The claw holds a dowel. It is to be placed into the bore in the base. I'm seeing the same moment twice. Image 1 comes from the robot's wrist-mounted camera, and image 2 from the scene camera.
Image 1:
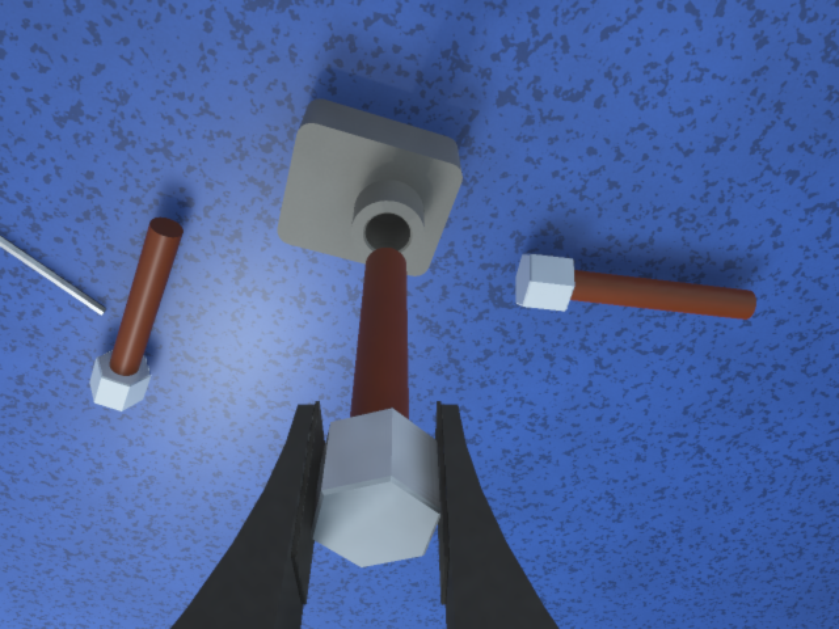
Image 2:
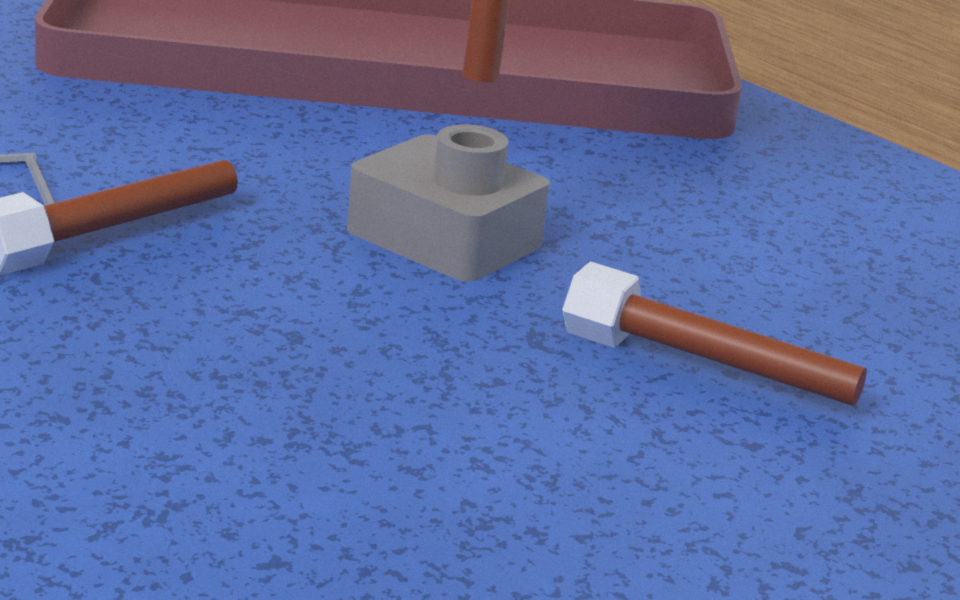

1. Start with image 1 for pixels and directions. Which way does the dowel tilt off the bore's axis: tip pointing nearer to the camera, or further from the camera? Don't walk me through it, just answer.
further

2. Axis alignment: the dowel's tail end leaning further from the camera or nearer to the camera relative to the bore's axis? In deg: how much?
nearer, 4 degrees

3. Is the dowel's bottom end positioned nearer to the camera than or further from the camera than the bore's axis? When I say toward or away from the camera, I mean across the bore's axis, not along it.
nearer

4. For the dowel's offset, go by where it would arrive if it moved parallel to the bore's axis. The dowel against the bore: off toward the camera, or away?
toward the camera
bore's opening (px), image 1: [387, 234]
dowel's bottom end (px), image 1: [386, 266]
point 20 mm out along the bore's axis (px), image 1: [385, 274]
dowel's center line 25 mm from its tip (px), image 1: [383, 321]
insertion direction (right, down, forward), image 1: [0.00, -0.60, 0.80]
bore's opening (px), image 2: [472, 138]
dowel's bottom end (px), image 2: [480, 76]
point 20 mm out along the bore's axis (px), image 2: [479, 70]
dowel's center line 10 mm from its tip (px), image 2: [485, 41]
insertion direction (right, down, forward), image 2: [-0.10, 0.88, 0.46]
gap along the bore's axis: 17.9 mm
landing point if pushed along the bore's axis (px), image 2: [474, 136]
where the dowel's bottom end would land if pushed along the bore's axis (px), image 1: [387, 230]
